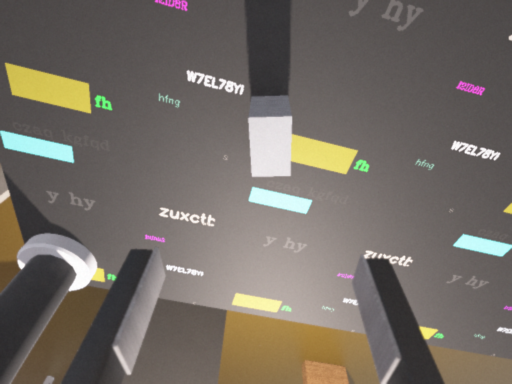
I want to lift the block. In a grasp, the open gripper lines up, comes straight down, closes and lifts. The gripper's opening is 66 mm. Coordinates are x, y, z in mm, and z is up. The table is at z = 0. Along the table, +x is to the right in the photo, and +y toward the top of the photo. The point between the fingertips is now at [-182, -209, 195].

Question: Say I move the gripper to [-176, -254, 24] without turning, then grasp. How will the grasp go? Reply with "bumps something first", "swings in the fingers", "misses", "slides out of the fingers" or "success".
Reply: success

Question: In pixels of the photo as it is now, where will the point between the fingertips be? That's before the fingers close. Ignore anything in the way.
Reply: [269, 151]

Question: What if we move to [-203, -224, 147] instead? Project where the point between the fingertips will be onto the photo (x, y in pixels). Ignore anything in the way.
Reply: [219, 210]

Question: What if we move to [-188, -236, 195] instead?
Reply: [244, 310]

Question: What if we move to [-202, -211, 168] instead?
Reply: [213, 216]

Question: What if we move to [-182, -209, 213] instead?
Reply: [257, 310]

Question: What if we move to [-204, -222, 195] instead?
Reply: [199, 287]

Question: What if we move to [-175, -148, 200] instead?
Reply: [293, 83]

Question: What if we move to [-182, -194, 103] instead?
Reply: [262, 120]

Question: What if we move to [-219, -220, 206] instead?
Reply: [149, 309]
